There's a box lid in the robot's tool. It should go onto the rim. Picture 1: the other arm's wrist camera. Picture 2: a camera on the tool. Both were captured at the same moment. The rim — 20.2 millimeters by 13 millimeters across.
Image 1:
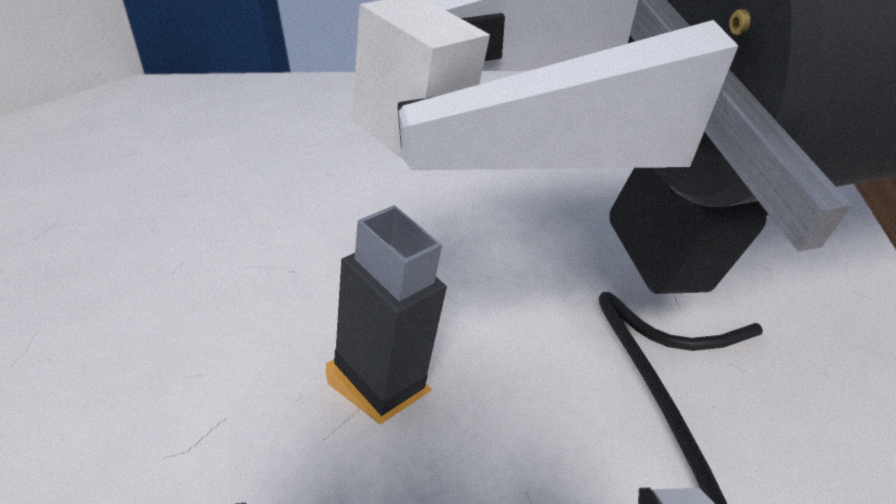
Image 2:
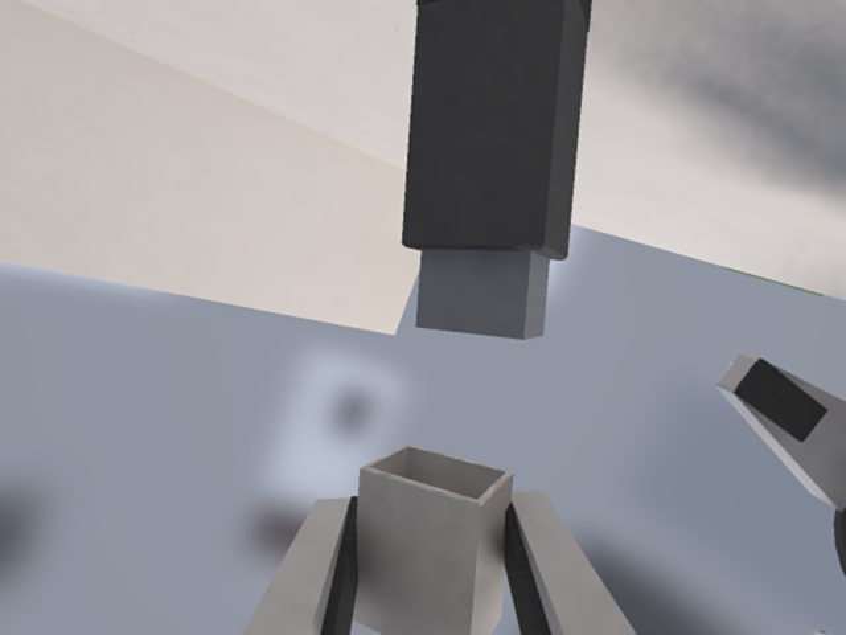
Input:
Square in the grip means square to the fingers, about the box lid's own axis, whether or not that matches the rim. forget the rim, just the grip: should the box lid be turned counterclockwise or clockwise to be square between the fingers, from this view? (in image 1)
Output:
clockwise

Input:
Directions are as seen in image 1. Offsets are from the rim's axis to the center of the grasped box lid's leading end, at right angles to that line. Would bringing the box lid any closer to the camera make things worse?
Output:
No

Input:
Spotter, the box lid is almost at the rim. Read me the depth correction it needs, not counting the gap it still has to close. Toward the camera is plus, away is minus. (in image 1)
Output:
+5.8 mm

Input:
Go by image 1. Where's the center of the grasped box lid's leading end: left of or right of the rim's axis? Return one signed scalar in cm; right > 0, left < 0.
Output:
-0.12

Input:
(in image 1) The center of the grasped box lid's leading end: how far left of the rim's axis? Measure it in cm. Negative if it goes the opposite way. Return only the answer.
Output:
0.12
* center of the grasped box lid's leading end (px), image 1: [408, 135]
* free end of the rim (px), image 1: [399, 232]
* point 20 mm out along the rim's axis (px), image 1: [408, 170]
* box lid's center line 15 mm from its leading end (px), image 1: [416, 79]
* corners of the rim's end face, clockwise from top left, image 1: [357, 220], [394, 204], [442, 244], [405, 263]
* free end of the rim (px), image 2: [480, 331]
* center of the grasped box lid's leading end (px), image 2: [438, 469]
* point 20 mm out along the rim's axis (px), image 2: [471, 437]
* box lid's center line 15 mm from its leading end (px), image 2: [432, 546]
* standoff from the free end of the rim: 2.64 cm
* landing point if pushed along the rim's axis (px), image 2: [448, 329]
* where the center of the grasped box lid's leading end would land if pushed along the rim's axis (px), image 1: [397, 218]

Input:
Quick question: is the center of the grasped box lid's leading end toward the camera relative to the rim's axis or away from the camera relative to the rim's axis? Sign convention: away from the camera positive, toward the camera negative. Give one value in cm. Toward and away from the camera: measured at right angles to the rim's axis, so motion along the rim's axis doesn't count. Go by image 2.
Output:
-0.10

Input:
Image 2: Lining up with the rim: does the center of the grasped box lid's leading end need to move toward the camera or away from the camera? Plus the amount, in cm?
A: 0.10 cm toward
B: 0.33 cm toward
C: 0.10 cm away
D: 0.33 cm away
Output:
C
